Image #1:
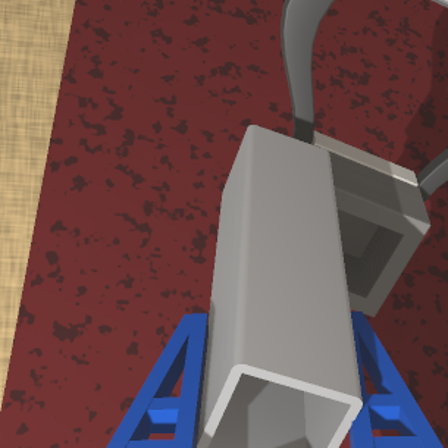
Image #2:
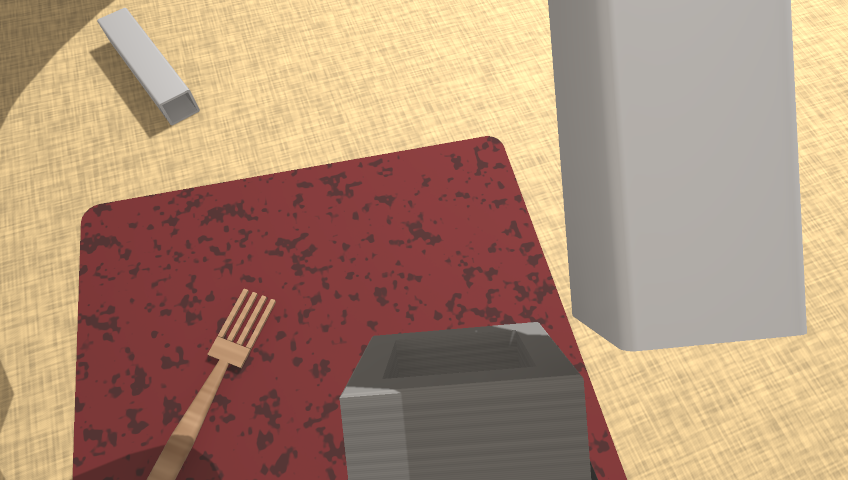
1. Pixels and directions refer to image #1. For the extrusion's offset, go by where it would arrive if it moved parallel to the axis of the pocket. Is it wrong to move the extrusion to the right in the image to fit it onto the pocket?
No
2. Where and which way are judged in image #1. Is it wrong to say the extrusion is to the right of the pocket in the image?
Yes
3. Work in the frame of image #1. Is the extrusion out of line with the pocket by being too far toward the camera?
Yes
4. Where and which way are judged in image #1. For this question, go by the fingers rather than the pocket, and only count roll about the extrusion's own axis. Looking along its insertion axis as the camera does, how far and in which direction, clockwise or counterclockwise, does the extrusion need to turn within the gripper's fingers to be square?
It needs to turn 22° counterclockwise in the fingers.
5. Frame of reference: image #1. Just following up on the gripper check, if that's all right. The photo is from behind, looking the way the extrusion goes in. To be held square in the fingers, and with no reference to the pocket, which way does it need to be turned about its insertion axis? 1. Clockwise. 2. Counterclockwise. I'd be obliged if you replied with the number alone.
2
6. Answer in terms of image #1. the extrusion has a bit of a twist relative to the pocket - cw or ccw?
ccw
